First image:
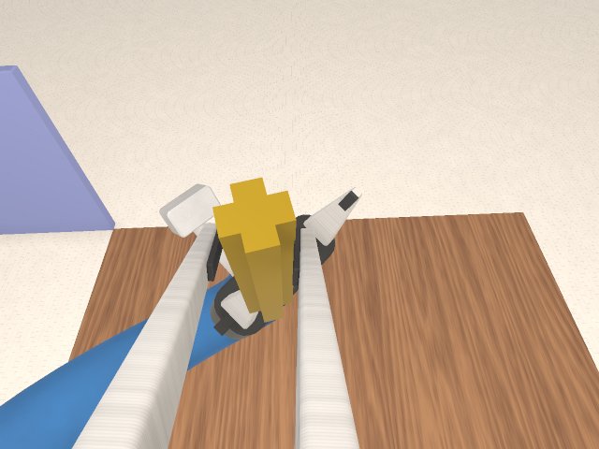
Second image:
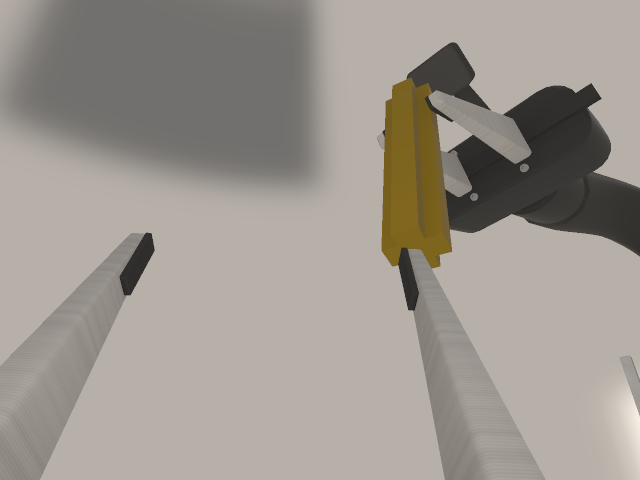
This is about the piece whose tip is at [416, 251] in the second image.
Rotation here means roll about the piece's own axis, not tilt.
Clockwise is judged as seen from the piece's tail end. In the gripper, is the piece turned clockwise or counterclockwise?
Counterclockwise

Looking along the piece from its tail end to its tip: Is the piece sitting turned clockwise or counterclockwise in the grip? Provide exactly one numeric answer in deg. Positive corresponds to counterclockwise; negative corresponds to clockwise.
+17

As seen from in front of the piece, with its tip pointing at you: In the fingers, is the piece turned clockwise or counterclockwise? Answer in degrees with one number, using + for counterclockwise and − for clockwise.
-17

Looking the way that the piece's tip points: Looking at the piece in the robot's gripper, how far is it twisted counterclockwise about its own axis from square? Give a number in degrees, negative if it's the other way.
+17
